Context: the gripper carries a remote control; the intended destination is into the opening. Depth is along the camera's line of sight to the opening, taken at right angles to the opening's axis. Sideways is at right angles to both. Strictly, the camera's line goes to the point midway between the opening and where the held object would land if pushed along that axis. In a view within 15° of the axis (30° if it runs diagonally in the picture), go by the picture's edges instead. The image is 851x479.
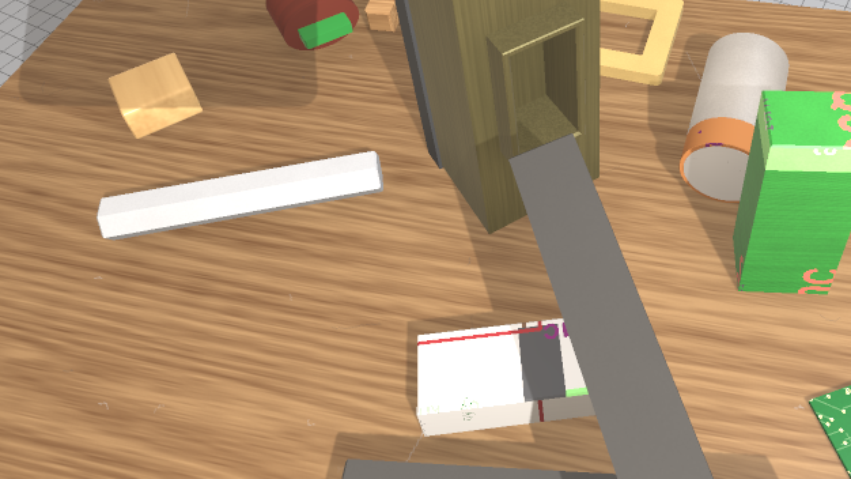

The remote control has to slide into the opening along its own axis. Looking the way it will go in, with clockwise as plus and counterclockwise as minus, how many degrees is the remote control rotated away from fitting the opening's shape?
-14.5°
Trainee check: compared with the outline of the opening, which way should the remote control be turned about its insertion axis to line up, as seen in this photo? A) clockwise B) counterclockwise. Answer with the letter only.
A
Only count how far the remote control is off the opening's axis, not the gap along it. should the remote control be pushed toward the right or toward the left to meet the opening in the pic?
toward the right
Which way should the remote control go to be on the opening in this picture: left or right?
right
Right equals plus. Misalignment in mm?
-13.6 mm
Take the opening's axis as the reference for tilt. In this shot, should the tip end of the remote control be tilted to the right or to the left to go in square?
It should be tilted to the left.
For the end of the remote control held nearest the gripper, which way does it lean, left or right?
left
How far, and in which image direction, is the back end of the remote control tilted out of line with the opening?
15.6° to the left
